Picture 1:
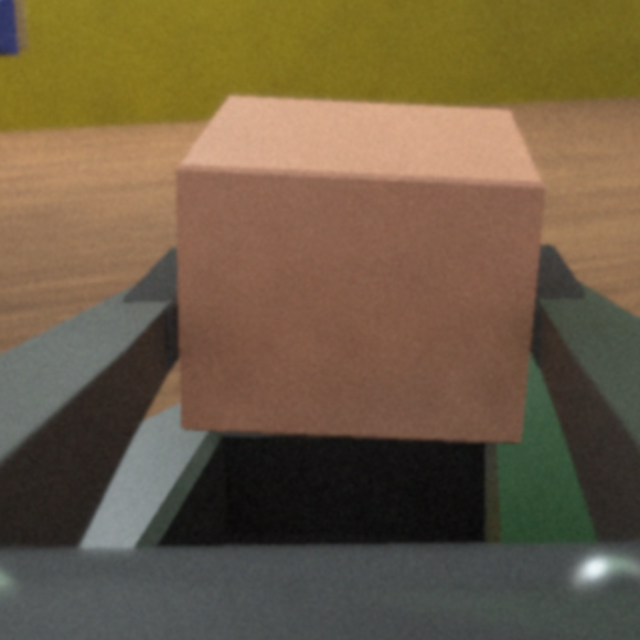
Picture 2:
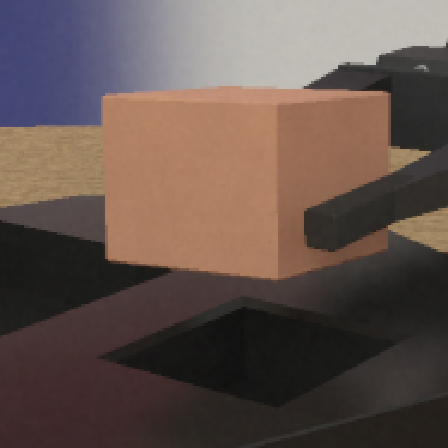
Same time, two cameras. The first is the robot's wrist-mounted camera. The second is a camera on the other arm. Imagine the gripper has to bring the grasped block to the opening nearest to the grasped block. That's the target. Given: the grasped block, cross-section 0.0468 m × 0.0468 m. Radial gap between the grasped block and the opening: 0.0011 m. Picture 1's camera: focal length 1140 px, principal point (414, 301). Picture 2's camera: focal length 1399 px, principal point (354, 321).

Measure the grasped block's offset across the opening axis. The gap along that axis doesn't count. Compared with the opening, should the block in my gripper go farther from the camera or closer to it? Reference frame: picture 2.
It should go closer to the camera.
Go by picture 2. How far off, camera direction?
5.3 mm too far from the camera.
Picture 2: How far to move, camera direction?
5.3 mm toward the camera.
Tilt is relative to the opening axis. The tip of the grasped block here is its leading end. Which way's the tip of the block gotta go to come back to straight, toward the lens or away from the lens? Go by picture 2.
Away
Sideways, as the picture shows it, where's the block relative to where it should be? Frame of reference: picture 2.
Too far left
